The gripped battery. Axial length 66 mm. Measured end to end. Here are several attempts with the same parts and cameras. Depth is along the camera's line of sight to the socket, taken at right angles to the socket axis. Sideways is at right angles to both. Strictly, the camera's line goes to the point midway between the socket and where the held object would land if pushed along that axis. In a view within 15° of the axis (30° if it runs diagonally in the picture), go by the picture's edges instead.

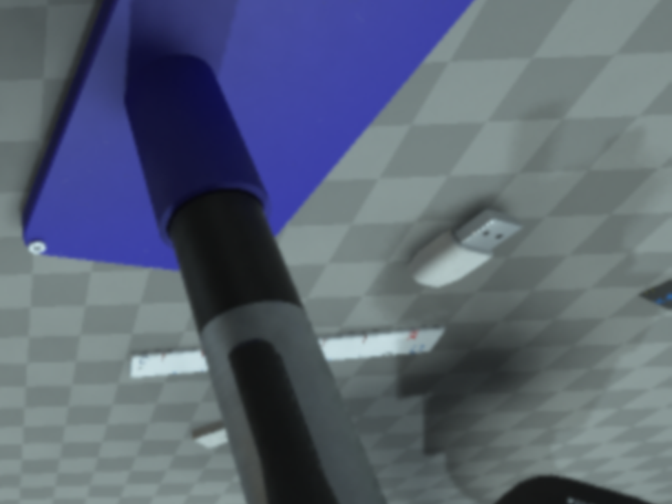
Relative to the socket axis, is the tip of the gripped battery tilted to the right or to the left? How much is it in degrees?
0 degrees
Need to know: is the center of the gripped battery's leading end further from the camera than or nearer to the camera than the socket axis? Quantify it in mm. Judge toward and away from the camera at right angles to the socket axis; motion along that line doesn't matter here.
0 mm
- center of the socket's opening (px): [214, 221]

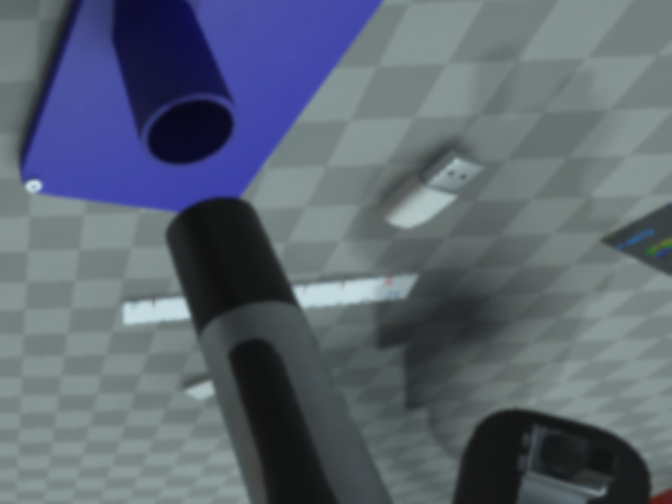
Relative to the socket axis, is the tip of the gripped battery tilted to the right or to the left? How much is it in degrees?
2 degrees left
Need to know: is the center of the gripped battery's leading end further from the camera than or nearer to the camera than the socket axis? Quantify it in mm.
2 mm further
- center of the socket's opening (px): [189, 133]

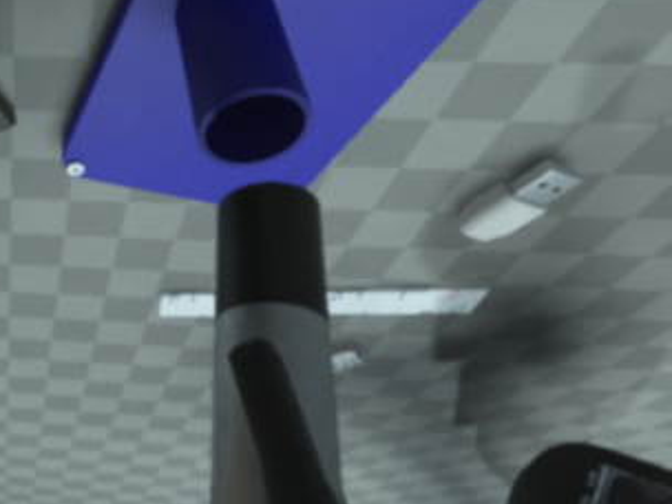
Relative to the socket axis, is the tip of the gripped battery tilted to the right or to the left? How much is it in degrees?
9 degrees right
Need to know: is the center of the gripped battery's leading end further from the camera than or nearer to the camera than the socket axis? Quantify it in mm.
6 mm further
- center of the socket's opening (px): [254, 130]

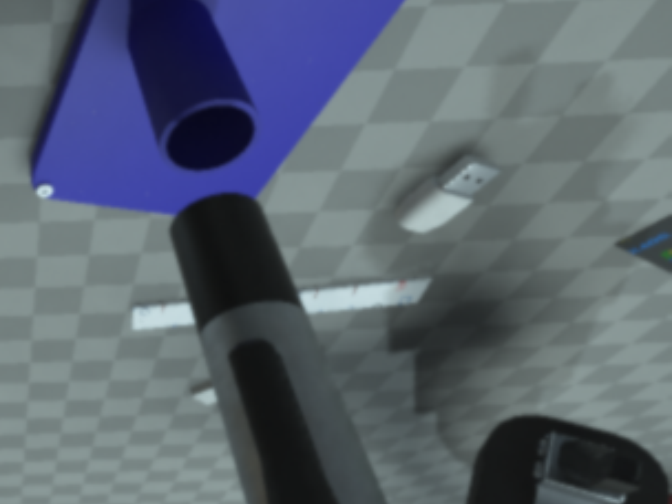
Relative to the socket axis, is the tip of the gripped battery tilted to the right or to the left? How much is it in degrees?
0 degrees
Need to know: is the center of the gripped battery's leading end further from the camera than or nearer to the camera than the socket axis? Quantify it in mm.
0 mm
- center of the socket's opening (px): [209, 139]
